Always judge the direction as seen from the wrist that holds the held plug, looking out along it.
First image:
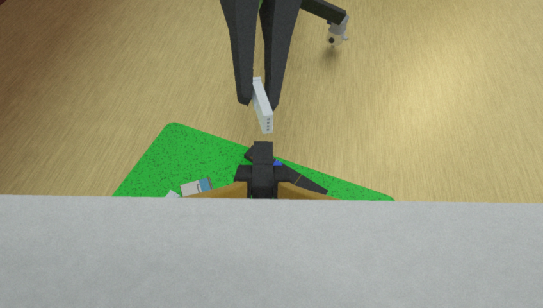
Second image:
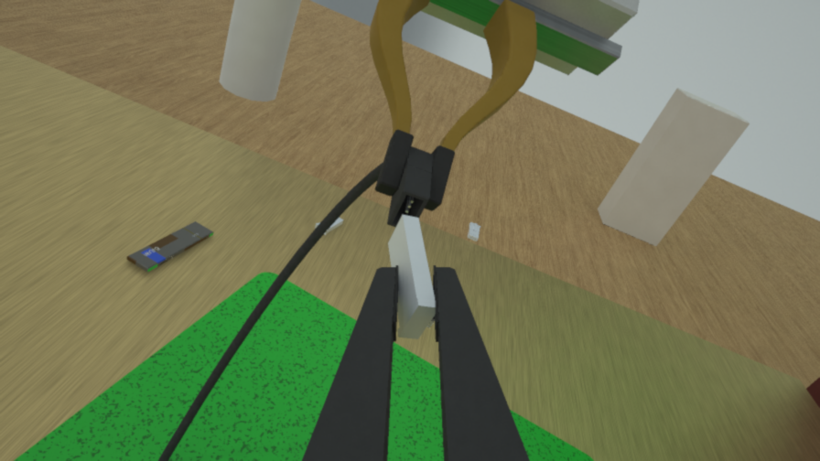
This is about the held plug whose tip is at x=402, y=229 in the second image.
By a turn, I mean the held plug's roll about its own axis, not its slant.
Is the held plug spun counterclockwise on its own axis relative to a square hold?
no
